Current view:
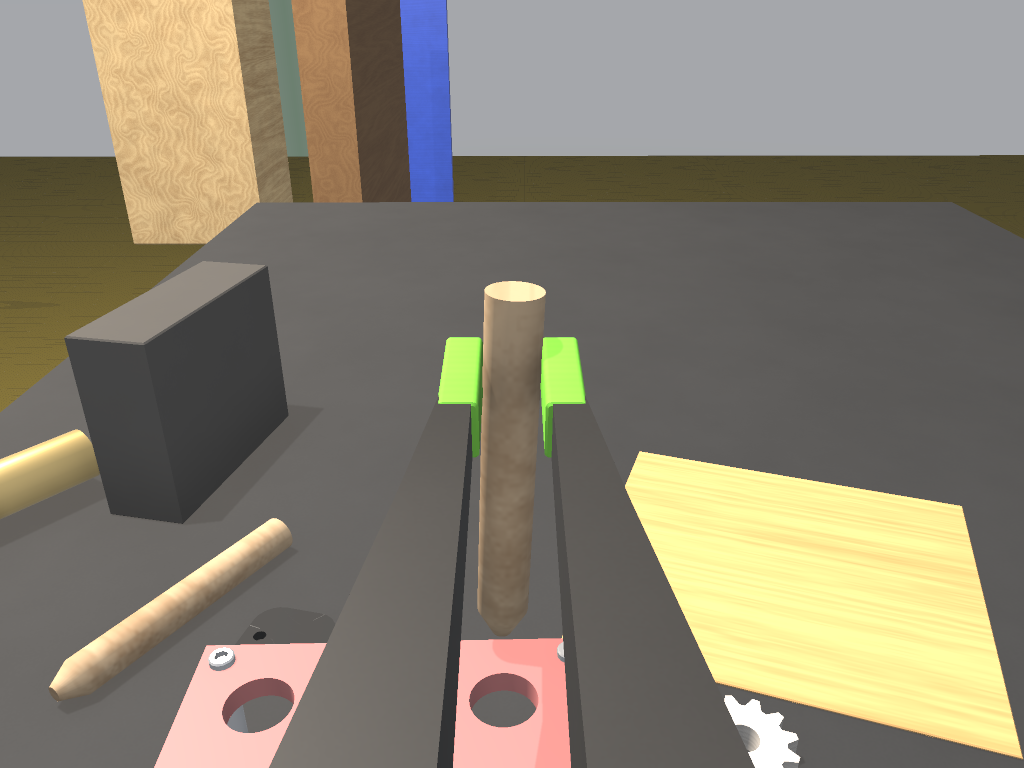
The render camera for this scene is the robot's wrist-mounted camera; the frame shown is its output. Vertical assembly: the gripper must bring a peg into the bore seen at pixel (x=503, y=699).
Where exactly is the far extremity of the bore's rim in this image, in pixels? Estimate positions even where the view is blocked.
(503, 673)
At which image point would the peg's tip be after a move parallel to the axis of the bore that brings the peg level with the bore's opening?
(501, 643)
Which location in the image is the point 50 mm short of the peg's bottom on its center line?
(508, 452)
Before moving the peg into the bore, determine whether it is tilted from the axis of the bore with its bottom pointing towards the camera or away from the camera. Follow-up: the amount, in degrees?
0°
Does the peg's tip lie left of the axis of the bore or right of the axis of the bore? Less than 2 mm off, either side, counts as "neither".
neither
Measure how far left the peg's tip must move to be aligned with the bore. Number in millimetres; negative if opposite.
-0.3
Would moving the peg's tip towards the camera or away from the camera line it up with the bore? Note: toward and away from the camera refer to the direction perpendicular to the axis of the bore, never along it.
towards
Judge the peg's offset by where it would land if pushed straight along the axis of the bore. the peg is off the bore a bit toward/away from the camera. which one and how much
away, 17.6 mm
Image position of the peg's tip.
(501, 629)
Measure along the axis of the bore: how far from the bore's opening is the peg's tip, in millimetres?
4.3 mm
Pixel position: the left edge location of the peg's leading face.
(491, 629)
